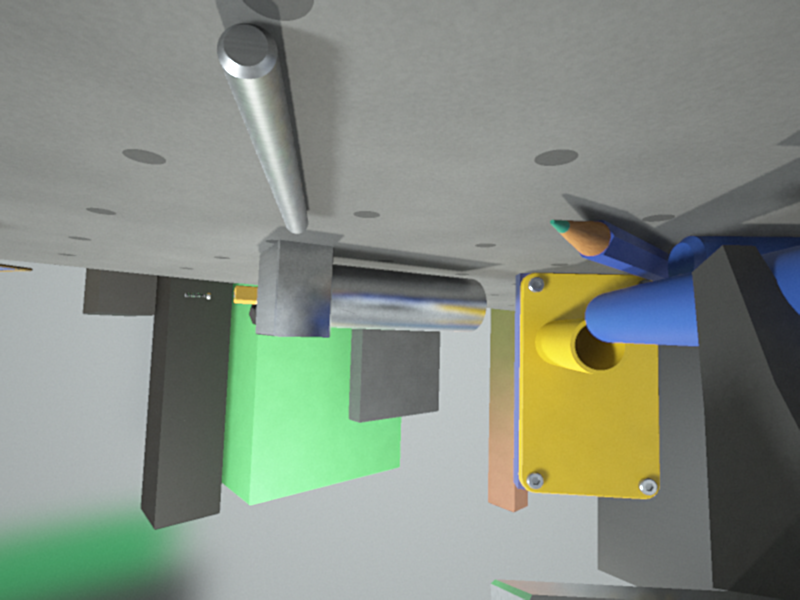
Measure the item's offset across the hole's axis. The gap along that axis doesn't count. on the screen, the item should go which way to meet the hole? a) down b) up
a
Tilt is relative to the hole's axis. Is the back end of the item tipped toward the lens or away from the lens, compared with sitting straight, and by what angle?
Toward the lens, 3°
